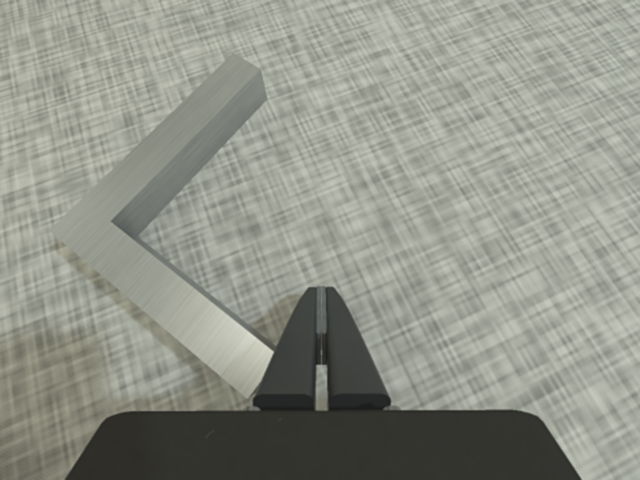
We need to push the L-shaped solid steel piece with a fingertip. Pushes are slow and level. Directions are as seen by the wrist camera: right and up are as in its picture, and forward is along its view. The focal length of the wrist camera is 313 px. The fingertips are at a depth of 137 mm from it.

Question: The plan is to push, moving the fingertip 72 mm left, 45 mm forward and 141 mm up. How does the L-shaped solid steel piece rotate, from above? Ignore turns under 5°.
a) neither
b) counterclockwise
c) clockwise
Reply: b

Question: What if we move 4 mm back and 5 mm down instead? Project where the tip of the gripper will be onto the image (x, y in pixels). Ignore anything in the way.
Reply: (321, 315)
